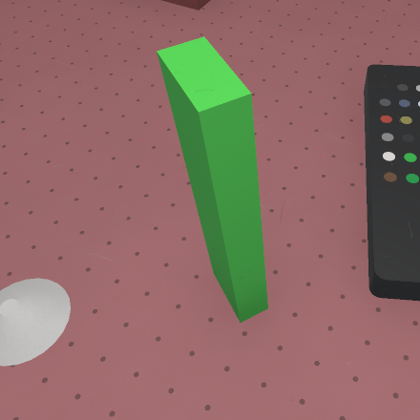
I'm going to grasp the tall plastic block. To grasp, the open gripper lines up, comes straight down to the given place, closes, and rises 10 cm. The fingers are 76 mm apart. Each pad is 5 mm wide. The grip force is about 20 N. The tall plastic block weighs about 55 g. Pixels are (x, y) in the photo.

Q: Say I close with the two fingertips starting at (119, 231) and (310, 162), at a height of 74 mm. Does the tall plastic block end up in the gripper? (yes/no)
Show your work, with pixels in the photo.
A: Way in: clear.
The fingers overlap it by 54 mm from their tips.
Width at the pads: 15 mm
Once gripped, the pads press on it head-on.
Weight: about 55 g
Center of mass: (226, 212), 1 mm horizontally from the middle of where it's gripped
The pads can hold that.
Answer: yes
